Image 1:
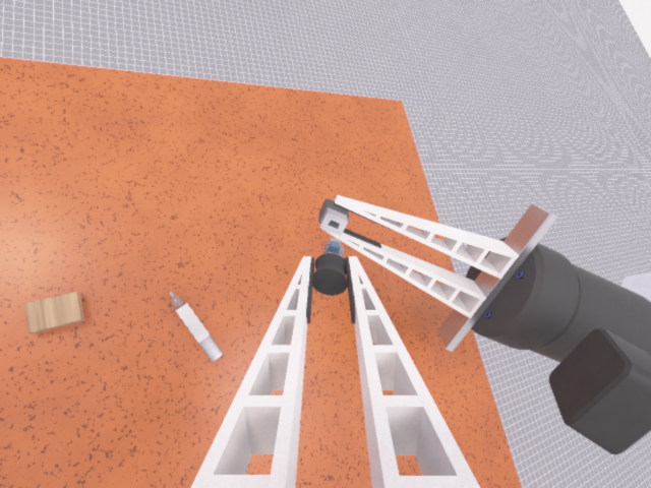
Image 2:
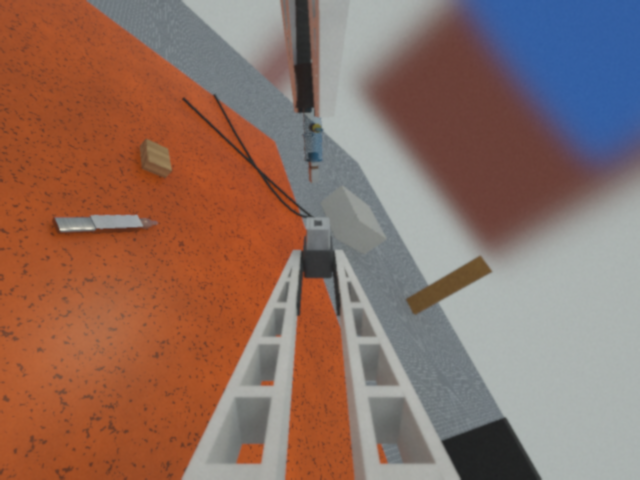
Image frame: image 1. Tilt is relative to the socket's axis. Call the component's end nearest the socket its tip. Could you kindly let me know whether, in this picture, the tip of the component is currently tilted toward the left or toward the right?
The tip is tilted toward the right.

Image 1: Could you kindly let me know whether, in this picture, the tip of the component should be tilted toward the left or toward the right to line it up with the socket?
The tip should be tilted toward the left.

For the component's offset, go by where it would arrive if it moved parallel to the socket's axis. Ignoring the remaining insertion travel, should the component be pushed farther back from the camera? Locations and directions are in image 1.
No.

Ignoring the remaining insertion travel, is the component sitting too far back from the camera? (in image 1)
Yes.

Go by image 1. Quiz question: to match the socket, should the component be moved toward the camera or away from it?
Toward it

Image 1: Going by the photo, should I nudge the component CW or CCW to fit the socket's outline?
Nudge it 12° CW.
